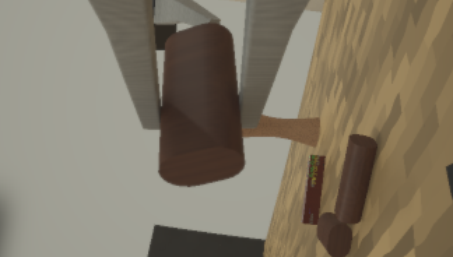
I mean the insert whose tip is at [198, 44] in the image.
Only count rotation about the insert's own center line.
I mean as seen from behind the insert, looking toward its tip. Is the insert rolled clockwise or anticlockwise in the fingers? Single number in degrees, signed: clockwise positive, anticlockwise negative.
-21
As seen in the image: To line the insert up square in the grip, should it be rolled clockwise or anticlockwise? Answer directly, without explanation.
Clockwise
